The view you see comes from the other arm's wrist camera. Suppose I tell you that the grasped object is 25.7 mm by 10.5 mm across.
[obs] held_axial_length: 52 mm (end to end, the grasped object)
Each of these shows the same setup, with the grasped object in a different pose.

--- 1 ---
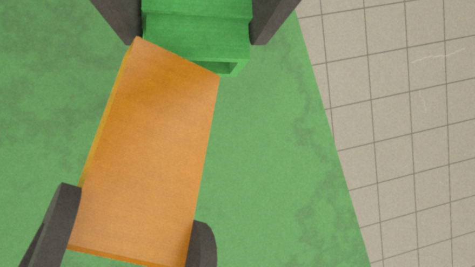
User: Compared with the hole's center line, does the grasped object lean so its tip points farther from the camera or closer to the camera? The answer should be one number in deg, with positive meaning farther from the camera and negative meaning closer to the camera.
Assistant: +14

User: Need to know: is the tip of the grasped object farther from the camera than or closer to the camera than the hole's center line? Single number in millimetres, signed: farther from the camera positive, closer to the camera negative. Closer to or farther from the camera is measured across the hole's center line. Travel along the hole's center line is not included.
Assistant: -14.3

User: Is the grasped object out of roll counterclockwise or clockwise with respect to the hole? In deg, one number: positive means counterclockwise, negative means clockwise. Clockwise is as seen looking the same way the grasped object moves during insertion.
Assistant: -19
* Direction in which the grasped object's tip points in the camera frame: [0.18, -0.87, 0.45]

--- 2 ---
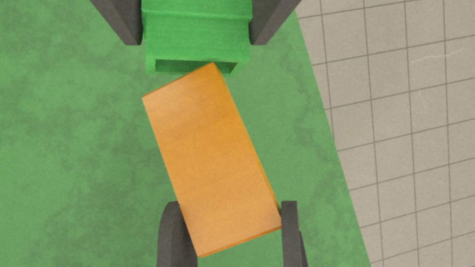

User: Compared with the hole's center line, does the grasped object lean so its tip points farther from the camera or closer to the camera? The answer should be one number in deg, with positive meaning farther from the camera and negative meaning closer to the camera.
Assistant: +5

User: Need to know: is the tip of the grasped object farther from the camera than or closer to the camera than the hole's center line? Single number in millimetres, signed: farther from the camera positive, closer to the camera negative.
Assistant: +0.7

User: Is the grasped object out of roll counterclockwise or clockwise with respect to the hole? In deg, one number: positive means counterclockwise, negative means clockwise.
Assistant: +26
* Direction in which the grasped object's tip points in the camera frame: [-0.36, -0.89, 0.27]

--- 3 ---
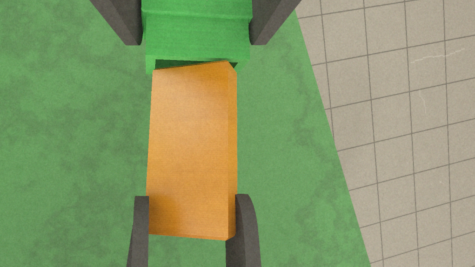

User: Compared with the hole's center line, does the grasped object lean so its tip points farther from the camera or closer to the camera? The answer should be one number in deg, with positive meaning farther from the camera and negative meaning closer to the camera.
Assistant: 0

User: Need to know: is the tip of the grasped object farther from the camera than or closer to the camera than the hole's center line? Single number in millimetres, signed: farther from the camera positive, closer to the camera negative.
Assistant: +0.1

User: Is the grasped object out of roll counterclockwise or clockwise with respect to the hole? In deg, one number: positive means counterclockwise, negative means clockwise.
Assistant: +29
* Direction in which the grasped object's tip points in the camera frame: [0.02, -0.97, 0.23]

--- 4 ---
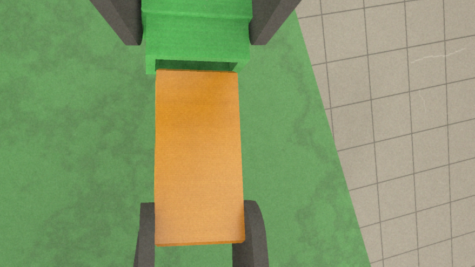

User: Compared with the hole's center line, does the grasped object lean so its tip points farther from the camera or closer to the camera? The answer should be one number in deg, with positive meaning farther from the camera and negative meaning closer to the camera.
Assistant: 0

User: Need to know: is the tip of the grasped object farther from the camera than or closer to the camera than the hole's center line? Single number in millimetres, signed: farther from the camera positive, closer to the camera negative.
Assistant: 0.0

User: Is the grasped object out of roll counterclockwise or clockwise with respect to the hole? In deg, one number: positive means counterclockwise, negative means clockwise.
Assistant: 0
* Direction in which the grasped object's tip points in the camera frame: [-0.02, -0.98, 0.22]

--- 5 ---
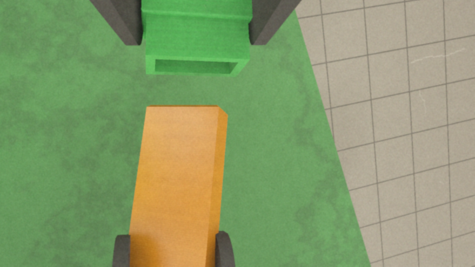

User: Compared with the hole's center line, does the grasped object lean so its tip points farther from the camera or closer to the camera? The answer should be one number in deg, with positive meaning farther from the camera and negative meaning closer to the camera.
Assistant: +1

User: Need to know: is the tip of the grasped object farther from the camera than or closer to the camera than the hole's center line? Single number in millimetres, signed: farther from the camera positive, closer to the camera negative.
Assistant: +6.0

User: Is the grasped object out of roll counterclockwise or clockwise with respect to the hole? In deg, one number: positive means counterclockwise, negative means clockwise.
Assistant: +29
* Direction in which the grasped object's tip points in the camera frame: [0.10, -0.97, 0.23]

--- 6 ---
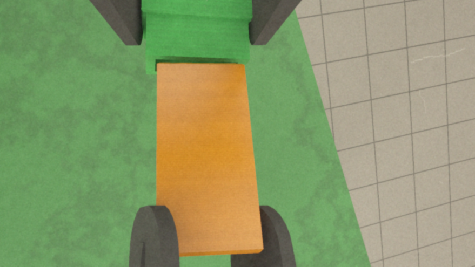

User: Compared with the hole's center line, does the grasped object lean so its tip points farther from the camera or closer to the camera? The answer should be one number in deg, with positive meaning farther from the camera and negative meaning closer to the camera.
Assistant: +8

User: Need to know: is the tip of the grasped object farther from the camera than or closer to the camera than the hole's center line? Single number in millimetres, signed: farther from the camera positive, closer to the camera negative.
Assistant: -7.1

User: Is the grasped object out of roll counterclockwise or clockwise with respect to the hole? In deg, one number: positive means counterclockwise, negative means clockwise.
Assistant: +3
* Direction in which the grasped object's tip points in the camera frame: [-0.04, -0.94, 0.35]

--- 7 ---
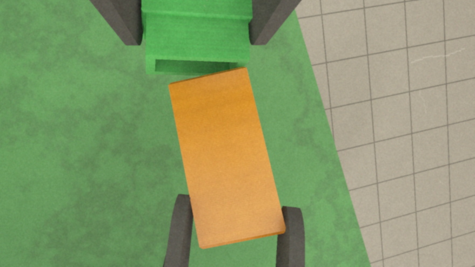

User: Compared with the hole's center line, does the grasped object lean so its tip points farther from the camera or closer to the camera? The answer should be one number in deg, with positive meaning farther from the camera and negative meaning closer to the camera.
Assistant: -2

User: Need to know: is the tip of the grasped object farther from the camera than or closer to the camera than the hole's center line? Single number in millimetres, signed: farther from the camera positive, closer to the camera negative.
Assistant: +2.4

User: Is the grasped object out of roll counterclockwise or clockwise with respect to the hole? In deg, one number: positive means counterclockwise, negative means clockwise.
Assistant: +14
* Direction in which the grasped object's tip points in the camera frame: [-0.20, -0.96, 0.19]

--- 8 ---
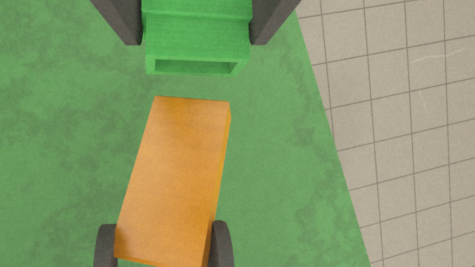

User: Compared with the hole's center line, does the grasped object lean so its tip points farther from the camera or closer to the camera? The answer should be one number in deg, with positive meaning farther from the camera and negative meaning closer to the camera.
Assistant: +15

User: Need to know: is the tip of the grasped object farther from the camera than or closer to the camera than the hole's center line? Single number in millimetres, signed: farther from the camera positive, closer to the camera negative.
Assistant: +8.3

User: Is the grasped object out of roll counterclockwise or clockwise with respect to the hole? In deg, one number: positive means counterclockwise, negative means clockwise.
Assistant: +19
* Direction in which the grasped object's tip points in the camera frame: [0.19, -0.87, 0.46]
